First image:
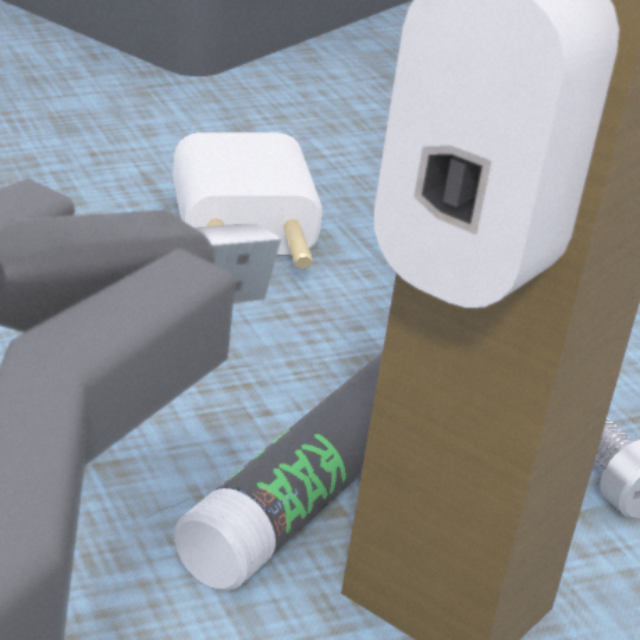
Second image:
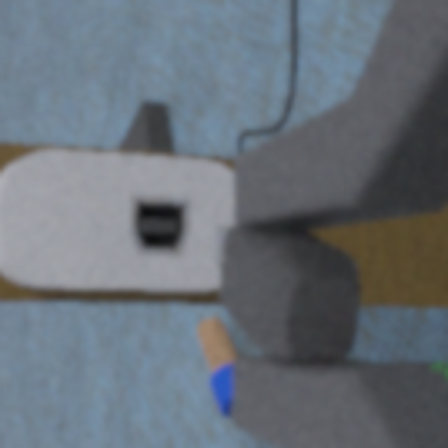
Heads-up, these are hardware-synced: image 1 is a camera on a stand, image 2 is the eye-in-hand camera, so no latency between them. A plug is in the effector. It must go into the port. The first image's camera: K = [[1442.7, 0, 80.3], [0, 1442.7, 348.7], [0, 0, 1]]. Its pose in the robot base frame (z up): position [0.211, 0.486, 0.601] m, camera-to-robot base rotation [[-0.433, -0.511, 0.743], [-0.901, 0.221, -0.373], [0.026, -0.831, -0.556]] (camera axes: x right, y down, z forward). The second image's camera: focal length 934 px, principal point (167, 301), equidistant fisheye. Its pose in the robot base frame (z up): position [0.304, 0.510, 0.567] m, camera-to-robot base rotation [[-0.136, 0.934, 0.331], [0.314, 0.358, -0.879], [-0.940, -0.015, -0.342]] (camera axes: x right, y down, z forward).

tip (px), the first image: (254, 256)
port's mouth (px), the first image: (450, 185)
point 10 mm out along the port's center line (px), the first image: (408, 209)
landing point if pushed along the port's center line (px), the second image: (158, 258)
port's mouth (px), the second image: (160, 225)

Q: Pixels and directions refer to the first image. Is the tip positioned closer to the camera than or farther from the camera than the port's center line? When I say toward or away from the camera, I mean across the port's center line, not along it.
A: farther

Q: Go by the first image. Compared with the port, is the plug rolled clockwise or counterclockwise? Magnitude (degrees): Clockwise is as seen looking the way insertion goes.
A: 0°
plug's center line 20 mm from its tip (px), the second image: (277, 281)
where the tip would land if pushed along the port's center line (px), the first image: (415, 170)
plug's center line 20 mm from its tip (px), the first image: (125, 269)
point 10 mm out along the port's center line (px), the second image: (180, 222)

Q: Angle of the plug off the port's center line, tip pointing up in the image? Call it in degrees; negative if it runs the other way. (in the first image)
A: -17
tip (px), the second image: (242, 253)

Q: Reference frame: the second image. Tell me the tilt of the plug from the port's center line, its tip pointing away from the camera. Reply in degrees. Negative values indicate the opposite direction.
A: 14
